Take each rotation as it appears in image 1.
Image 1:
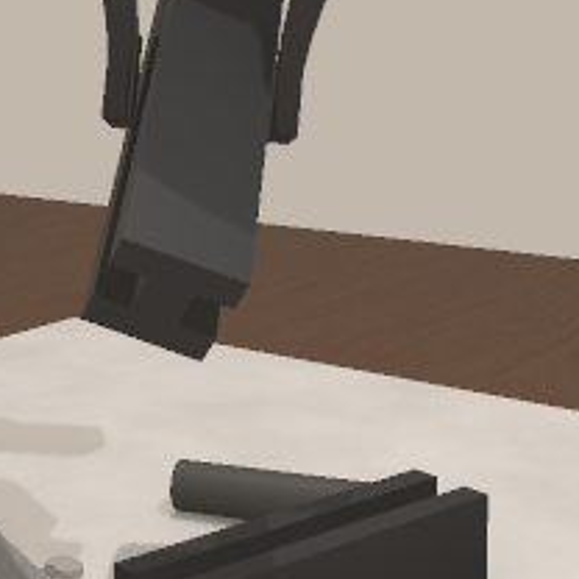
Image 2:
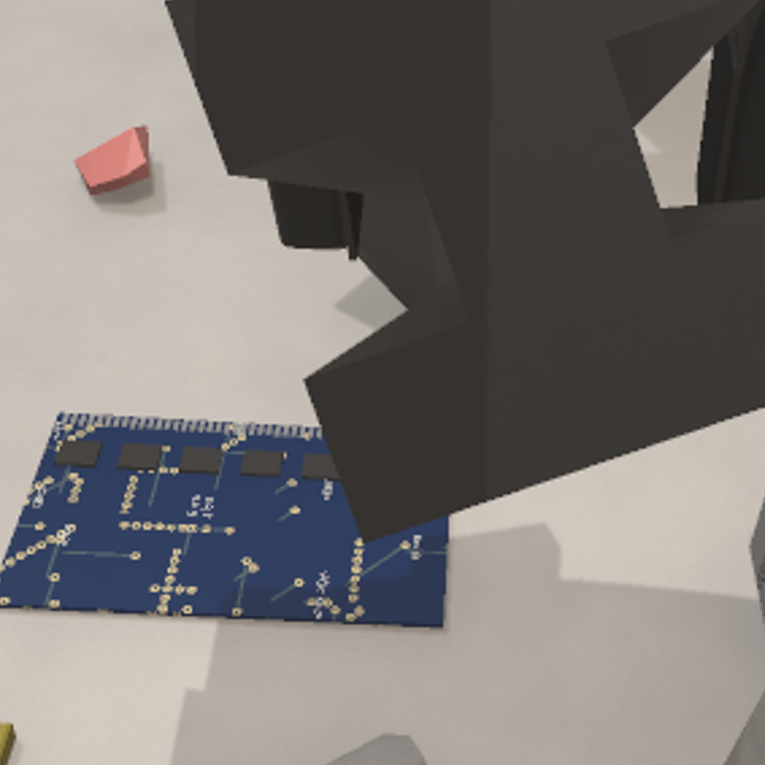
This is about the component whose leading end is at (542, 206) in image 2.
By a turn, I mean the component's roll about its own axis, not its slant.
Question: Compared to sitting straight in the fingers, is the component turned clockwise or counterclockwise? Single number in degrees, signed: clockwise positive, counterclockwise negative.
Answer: 18.9
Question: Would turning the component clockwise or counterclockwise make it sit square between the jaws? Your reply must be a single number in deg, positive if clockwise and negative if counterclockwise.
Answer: -18.9
